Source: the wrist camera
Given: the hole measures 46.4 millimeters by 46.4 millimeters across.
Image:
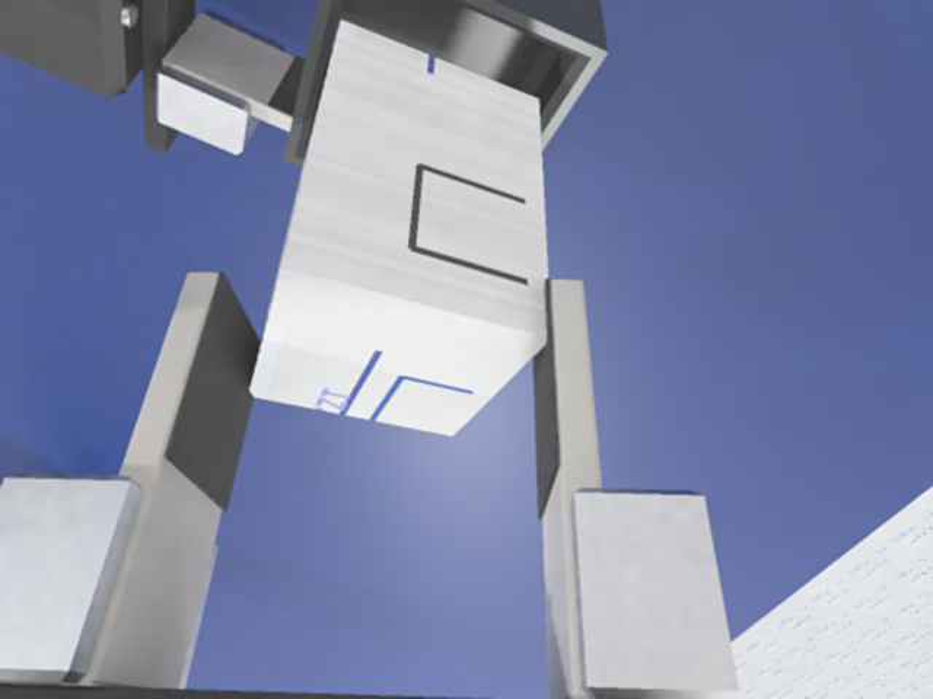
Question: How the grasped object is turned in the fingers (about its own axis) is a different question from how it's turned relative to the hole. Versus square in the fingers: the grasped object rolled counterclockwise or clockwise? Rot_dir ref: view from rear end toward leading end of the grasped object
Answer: clockwise
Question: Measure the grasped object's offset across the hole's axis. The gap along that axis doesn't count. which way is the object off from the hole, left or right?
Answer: left
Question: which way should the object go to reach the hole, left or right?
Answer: right
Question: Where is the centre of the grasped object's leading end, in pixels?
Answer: (411, 139)
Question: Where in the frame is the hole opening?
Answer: (430, 111)
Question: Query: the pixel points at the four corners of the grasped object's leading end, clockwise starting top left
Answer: (341, 19), (538, 98), (461, 226), (301, 175)
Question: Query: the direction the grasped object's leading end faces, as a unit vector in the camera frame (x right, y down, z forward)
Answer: [0.03, -0.85, 0.53]
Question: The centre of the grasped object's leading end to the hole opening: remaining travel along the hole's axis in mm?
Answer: 10 mm
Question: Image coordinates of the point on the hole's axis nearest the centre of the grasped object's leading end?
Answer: (427, 142)
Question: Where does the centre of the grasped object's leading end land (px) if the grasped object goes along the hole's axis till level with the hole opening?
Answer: (414, 109)
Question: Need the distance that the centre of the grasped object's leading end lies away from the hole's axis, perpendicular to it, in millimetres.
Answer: 3
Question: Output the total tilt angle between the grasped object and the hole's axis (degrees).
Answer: 0
